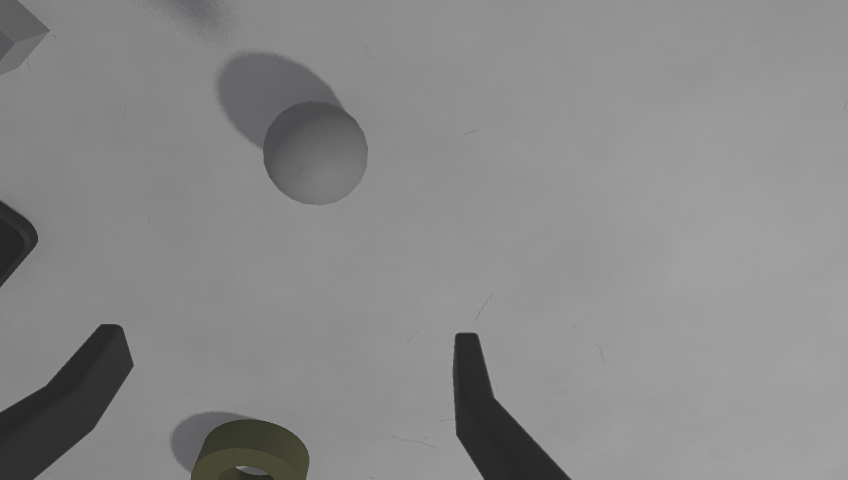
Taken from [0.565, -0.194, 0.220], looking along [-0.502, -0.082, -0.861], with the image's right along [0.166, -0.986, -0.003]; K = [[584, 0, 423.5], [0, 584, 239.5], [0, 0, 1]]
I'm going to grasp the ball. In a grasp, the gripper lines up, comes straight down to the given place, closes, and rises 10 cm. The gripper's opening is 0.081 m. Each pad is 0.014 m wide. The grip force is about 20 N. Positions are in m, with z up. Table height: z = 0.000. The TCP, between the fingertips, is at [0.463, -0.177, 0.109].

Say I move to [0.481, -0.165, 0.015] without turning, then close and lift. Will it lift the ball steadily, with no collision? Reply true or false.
true

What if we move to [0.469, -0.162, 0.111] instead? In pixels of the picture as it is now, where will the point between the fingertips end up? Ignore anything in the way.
[229, 329]

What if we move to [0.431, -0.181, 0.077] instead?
[319, 359]
